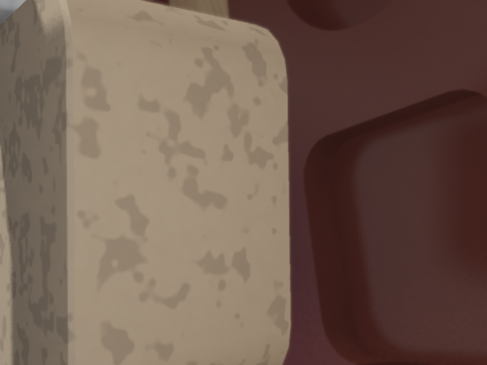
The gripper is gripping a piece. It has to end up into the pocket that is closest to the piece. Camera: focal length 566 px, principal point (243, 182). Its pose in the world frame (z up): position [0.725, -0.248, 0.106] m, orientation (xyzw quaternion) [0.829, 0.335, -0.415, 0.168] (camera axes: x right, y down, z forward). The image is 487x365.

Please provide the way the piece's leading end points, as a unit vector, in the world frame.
[0.00, 0.00, -1.00]
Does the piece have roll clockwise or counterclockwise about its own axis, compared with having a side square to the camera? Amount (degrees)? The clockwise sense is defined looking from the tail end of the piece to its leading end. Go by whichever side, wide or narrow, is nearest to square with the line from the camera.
1.0 degrees clockwise
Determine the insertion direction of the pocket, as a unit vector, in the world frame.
[0.00, 0.00, -1.00]
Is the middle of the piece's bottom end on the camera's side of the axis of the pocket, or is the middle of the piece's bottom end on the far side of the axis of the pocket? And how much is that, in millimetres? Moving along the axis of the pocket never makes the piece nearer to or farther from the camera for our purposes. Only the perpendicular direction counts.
6.8 mm to the far side
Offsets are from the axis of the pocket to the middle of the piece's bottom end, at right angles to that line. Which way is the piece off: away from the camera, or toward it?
away
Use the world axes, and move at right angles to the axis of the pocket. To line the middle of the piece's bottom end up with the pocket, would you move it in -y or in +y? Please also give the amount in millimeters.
0.4 mm -y
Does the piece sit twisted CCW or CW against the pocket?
It sits twisted 9.6° CW.
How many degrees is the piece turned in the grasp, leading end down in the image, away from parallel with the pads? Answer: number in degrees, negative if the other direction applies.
0.0
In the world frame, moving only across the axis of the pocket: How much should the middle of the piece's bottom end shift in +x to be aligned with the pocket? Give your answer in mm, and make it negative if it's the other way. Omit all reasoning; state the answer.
10.9
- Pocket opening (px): (399, 238)
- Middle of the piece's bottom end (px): (190, 201)
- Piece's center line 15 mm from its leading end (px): (100, 203)
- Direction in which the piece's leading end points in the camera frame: [0.80, 0.00, 0.60]
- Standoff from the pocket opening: 42.9 mm
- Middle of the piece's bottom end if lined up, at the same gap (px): (216, 255)
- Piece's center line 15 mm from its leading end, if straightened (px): (100, 203)
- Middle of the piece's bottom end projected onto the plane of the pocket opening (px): (369, 197)
